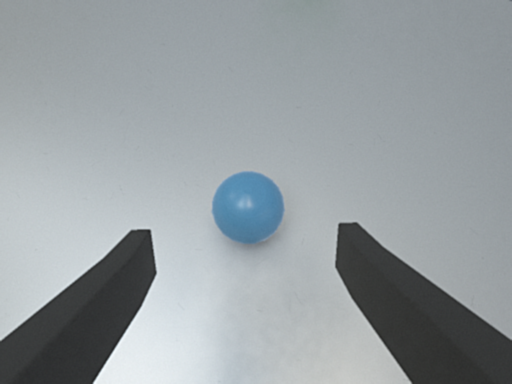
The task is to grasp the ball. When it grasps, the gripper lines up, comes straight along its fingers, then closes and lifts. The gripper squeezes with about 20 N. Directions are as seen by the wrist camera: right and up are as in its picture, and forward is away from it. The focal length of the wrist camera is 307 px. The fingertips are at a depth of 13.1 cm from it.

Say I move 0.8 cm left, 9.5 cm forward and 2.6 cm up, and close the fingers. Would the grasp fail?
No

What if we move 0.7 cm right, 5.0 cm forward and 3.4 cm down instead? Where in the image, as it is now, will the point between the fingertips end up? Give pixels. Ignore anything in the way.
(260, 291)

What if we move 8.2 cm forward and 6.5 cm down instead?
(250, 321)

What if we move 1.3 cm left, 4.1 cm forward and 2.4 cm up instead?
(225, 192)

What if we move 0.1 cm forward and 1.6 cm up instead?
(246, 212)
